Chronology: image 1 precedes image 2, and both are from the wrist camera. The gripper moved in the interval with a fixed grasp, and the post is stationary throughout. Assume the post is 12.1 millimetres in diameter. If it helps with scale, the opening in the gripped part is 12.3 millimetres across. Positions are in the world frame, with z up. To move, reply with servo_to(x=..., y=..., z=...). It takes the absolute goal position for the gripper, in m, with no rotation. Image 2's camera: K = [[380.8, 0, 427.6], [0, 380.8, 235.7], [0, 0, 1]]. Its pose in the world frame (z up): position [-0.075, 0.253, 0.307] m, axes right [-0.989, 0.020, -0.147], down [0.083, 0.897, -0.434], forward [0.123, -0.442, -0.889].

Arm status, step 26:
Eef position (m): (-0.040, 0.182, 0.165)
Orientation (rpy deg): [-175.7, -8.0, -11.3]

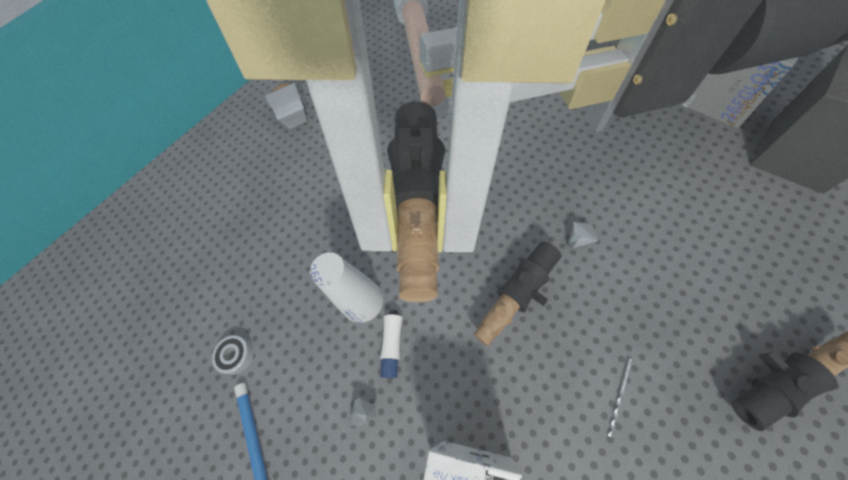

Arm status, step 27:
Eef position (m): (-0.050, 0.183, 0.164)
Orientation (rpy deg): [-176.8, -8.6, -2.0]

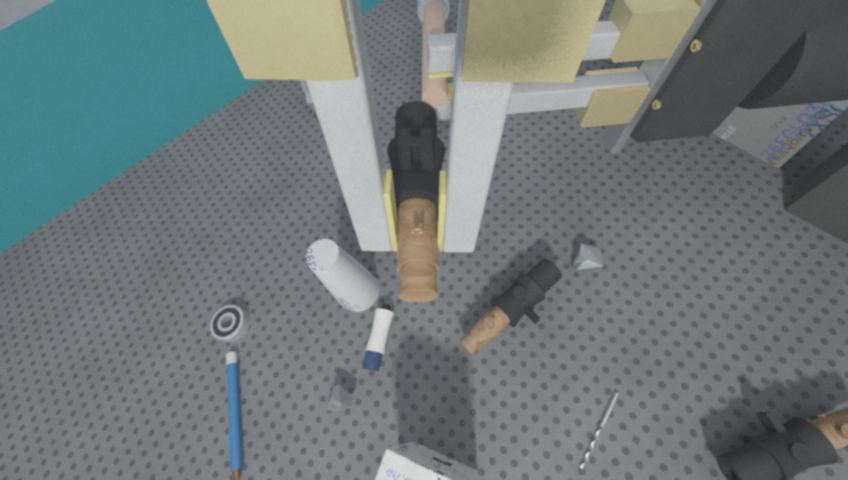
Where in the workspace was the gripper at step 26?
(-0.040, 0.182, 0.165)
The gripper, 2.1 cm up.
servo_to(x=-0.050, y=0.183, z=0.185)
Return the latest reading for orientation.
[-176.8, -8.6, -2.0]
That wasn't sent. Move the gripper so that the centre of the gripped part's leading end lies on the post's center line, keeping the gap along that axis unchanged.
servo_to(x=-0.060, y=0.183, z=0.172)
